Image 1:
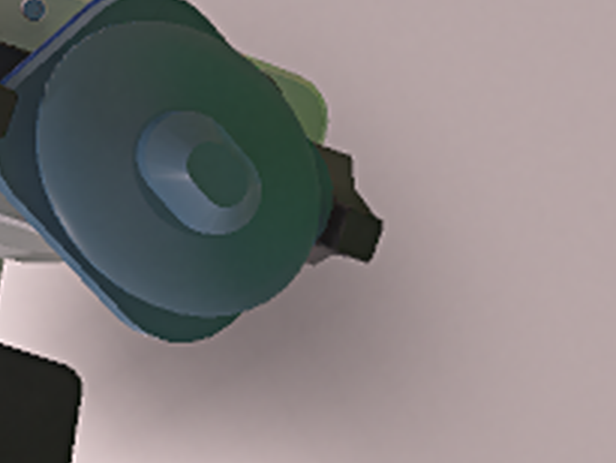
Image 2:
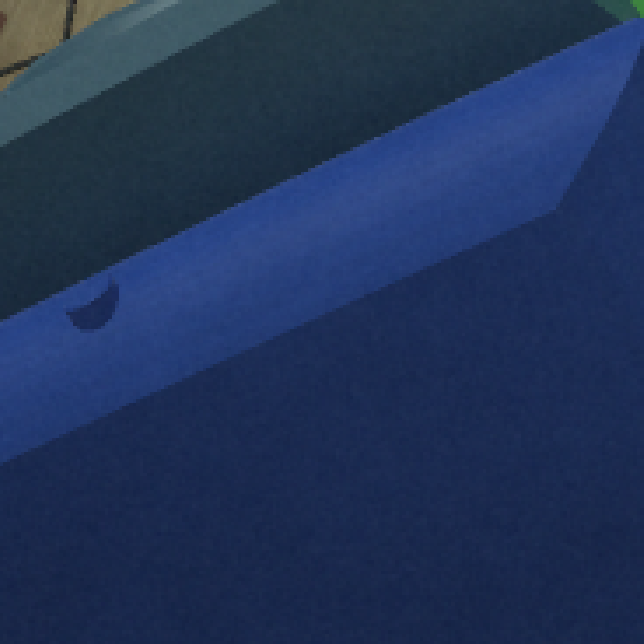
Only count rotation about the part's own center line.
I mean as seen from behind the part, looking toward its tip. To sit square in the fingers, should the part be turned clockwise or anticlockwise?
clockwise

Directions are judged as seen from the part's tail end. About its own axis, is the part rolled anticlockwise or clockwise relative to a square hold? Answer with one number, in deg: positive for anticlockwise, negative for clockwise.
+30

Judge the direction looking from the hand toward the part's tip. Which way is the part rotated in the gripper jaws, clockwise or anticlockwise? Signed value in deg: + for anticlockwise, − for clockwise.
+30
